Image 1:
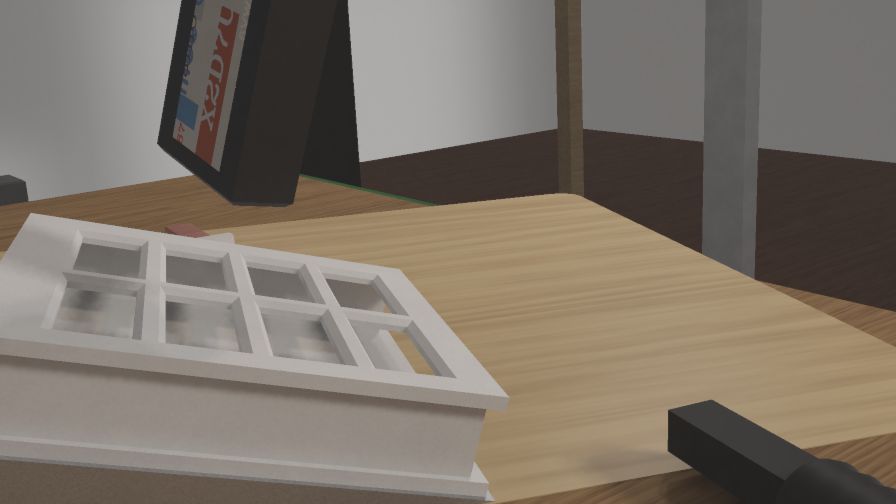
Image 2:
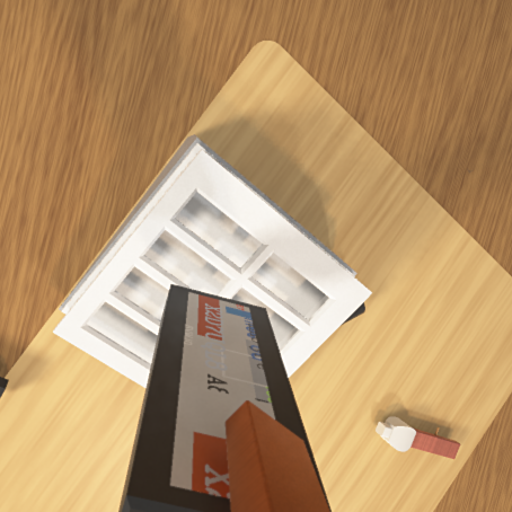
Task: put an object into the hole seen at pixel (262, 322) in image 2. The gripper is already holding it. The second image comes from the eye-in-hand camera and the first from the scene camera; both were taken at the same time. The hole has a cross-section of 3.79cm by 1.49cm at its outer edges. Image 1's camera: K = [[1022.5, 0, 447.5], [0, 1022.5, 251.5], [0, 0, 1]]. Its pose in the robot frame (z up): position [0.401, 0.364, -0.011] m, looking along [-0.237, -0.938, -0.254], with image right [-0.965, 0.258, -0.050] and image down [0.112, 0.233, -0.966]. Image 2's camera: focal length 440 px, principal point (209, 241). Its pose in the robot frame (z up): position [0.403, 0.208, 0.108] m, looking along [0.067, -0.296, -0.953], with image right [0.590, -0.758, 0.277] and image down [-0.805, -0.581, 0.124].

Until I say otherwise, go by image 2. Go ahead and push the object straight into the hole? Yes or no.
No. Swing the object's tail end 4° to the right and 6° further from the camera, pivoting on its tip. Turn it 24° clockwise, as seen from its tail end. Shift the object 18 mm to the right and 30 mm further from the camera. Then slide it straight in.
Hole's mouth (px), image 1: (197, 265)
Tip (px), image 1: (221, 177)
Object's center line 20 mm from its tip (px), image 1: (238, 87)
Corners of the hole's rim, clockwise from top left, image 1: (166, 244), (223, 252), (231, 289), (166, 280)
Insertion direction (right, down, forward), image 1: [-0.21, 0.96, 0.18]
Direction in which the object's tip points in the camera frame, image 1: [-0.25, 0.92, 0.29]
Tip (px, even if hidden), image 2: (213, 311)
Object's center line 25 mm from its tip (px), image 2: (215, 343)
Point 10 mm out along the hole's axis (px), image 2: (267, 333)
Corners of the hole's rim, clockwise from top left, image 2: (242, 288), (301, 332), (280, 354), (221, 312)
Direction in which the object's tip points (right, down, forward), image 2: [-0.01, -0.26, 0.96]
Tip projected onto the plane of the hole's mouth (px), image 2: (206, 280)
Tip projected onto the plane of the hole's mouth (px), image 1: (199, 304)
